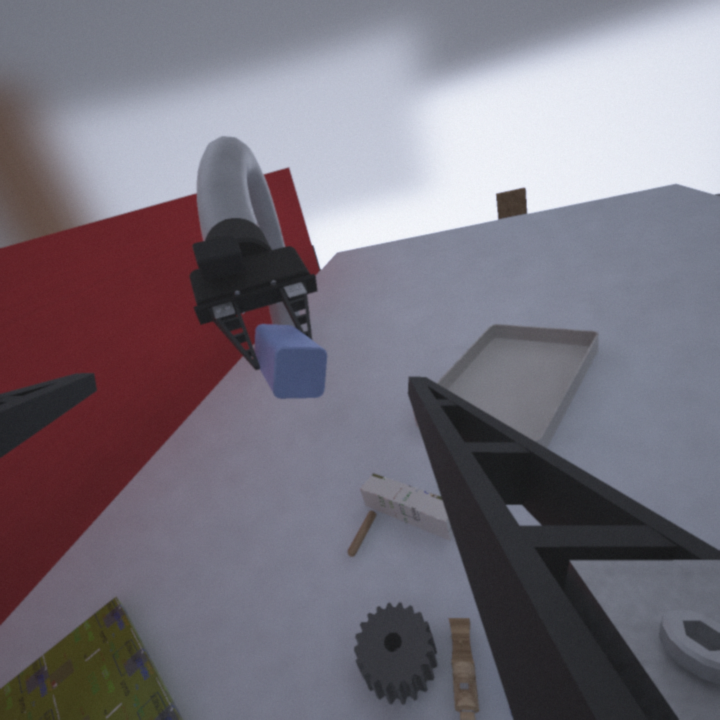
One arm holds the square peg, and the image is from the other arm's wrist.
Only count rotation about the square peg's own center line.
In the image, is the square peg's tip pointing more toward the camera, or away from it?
Toward
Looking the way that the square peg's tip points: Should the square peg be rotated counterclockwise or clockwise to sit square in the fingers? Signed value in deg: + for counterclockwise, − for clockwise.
-20
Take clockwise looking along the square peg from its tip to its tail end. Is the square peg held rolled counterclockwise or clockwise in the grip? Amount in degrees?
Clockwise, 20 degrees
